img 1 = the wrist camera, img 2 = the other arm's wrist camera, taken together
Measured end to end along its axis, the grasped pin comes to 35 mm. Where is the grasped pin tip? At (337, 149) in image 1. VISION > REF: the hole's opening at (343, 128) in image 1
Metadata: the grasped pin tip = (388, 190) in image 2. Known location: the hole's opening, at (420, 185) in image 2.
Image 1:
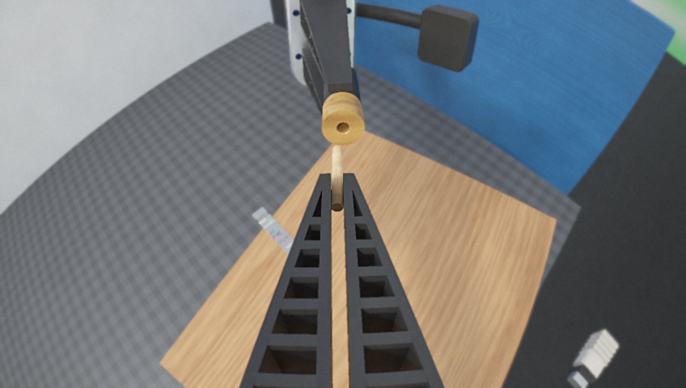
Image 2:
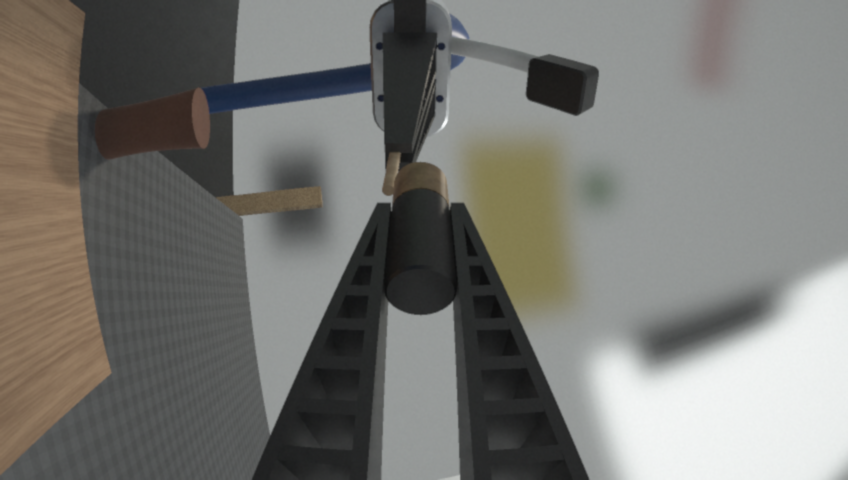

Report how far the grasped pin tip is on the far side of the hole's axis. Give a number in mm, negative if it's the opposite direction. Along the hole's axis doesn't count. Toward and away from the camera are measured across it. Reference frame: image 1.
10.6

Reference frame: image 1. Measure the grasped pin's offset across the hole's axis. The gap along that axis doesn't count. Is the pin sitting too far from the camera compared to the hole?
Yes

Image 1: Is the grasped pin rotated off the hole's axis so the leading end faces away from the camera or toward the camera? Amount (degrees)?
Away, 2°

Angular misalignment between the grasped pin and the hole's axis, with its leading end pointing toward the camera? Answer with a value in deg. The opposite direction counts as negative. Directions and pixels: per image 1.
-2

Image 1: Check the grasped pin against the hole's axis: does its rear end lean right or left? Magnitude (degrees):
Left, 1°

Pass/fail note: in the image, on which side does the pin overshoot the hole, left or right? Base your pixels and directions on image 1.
Left

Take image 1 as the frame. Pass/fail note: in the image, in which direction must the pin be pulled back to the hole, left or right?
Right
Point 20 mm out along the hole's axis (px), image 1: (344, 159)
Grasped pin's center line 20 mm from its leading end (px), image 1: (337, 180)
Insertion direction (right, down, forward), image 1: [-0.02, -0.69, 0.73]
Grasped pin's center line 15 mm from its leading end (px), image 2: (392, 168)
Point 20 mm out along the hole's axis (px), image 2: (420, 156)
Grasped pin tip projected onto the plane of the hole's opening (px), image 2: (388, 190)
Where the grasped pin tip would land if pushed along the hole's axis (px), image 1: (337, 149)
